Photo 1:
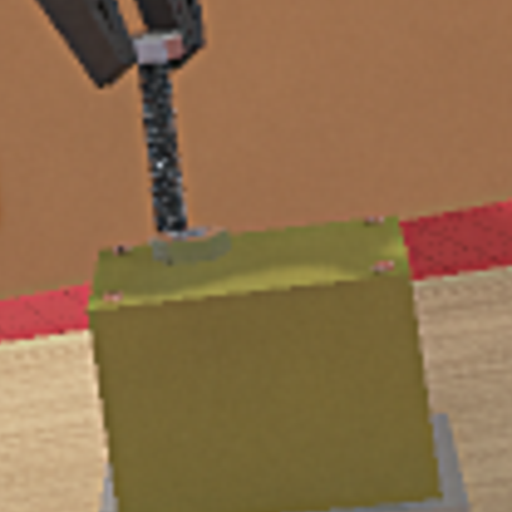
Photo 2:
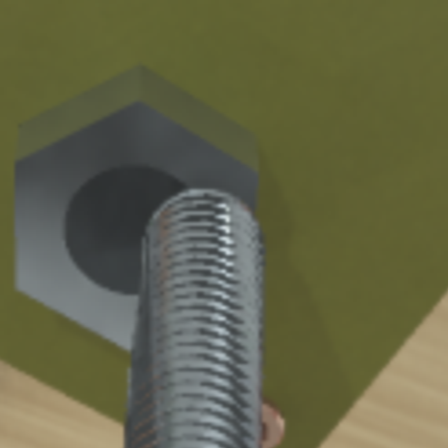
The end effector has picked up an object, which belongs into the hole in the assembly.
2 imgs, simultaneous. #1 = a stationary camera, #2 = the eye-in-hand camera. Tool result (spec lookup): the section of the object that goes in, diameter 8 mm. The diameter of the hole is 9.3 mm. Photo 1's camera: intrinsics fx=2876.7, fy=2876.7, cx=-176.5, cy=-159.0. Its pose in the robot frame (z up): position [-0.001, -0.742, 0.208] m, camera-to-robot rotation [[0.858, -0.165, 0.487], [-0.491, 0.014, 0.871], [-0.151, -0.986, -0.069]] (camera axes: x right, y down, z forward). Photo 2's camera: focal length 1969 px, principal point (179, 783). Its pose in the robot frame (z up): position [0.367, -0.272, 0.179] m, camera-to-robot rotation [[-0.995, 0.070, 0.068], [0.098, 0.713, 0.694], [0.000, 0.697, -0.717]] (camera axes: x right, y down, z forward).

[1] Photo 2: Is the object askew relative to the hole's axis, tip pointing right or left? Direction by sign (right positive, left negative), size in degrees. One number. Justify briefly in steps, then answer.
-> Tip at (204, 242)
20 mm back along its center line: (194, 415)
If it were straight, that would be at (207, 416)
The difference has a component of 13.0 px left
At about 17.39 px/mm, that's 13.0 / 17.39 = 0.7 mm
Its back end leans asin(0.7 / 20) = 2° that way, so its tip points right
Answer: 2
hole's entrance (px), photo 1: (189, 232)
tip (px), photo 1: (171, 231)
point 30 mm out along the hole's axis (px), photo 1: (170, 104)
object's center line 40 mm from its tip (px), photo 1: (152, 58)
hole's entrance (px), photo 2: (134, 231)
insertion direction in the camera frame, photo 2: [0.00, -0.70, 0.72]
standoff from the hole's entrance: 1.4 mm
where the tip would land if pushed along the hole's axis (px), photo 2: (203, 231)
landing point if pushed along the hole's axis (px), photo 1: (172, 237)

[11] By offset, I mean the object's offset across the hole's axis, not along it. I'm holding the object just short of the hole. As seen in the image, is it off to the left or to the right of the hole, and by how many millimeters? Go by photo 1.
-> To the left, 3.9 mm
